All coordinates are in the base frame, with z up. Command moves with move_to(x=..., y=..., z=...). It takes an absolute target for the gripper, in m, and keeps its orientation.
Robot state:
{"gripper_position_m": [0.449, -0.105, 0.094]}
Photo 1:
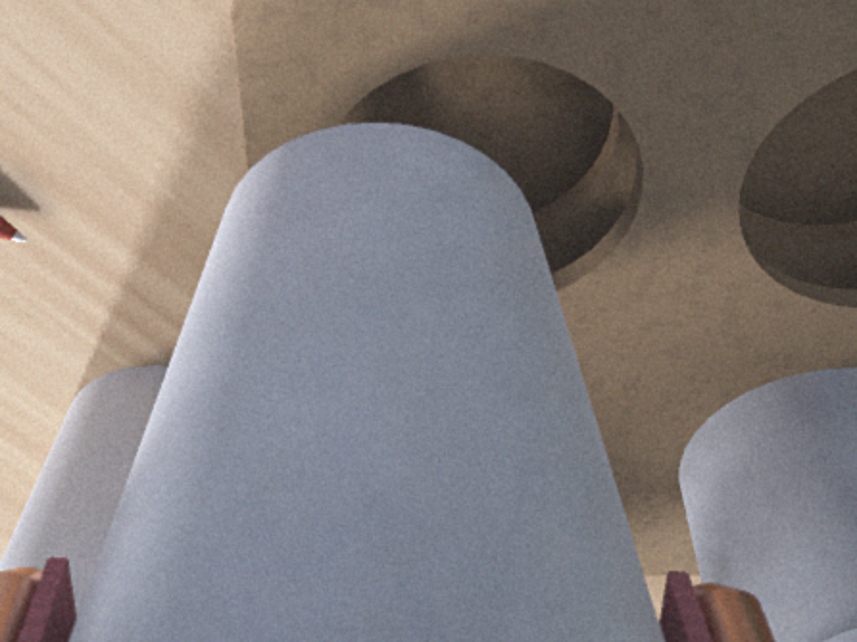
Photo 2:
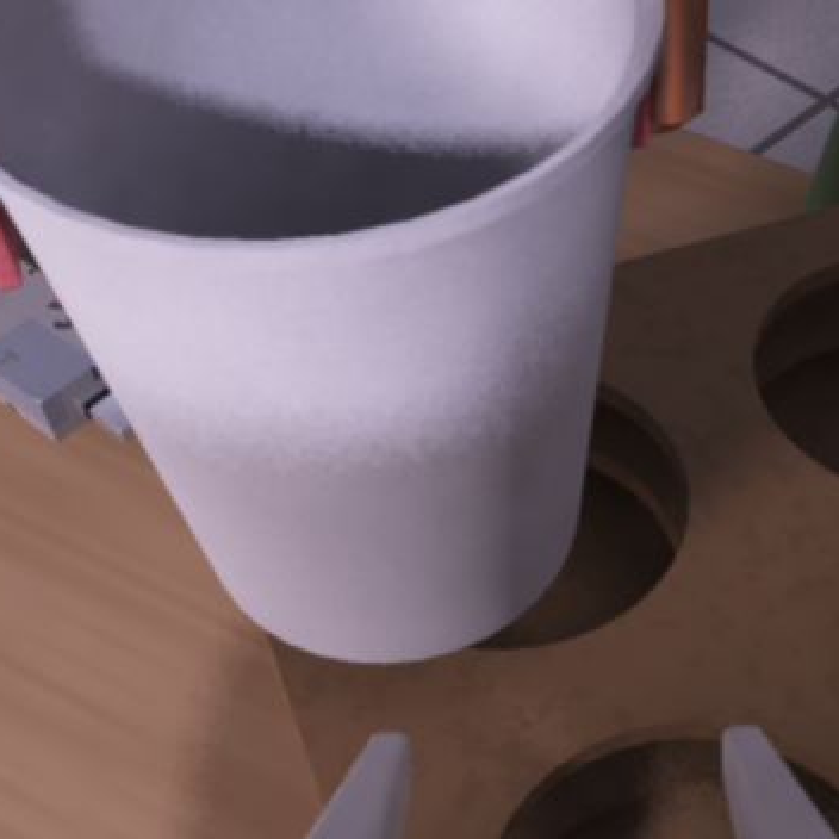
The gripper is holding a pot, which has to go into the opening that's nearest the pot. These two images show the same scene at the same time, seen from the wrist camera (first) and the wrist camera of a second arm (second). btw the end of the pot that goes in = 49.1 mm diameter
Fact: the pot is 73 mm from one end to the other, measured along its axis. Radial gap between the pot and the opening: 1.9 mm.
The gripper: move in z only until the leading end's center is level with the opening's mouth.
move_to(x=0.449, y=-0.105, z=0.085)
